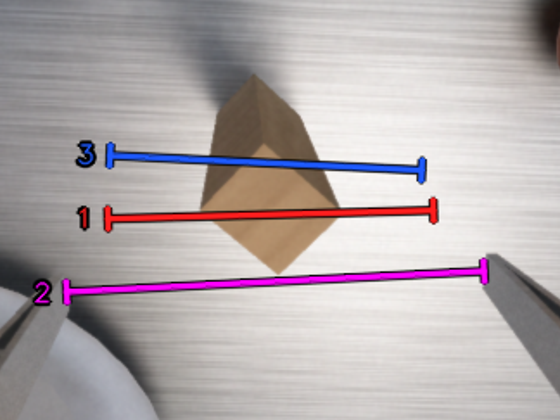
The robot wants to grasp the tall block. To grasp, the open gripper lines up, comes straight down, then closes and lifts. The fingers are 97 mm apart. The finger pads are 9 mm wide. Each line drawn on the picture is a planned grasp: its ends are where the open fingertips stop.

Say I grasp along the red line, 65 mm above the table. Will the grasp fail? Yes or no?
Yes
